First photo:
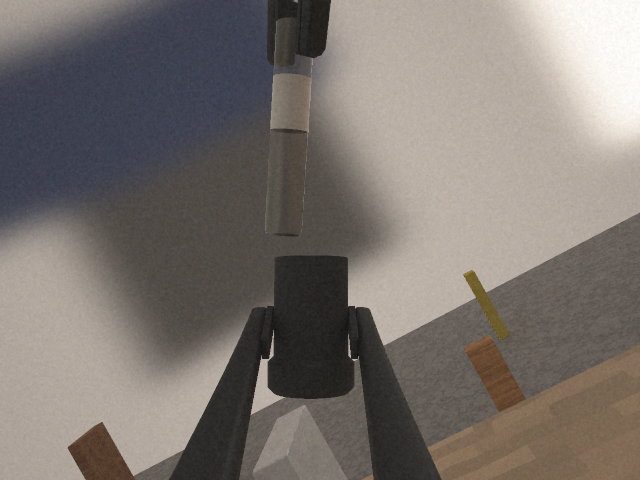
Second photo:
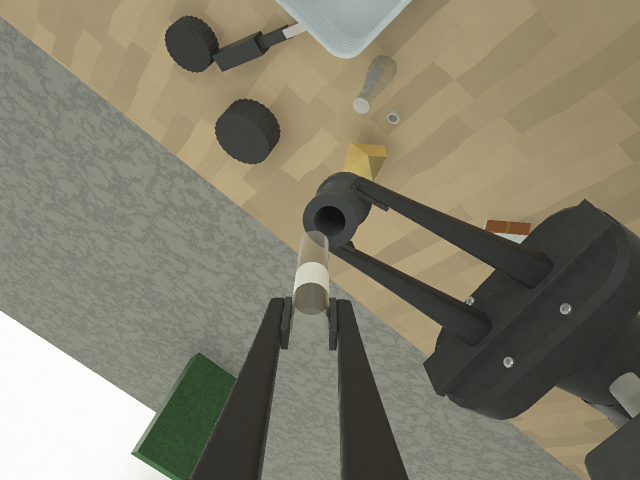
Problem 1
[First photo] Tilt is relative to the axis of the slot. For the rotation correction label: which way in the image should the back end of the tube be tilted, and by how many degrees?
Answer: Left, 3°
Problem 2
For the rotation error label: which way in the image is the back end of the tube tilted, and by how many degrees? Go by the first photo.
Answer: Right, 3°
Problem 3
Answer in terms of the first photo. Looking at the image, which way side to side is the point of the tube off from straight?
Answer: Left
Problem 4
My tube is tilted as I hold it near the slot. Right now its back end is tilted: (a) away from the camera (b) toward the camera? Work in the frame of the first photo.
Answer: b
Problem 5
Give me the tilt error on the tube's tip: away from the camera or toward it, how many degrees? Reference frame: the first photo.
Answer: Away from the camera, 11°
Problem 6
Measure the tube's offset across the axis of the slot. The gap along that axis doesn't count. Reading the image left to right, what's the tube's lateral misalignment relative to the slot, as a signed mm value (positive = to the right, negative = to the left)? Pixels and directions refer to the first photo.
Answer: -7.5 mm
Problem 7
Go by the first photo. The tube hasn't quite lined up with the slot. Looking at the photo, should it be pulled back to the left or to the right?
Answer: It should be pulled back to the right.
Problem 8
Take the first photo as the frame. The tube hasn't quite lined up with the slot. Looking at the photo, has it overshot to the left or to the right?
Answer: It has overshot to the left.
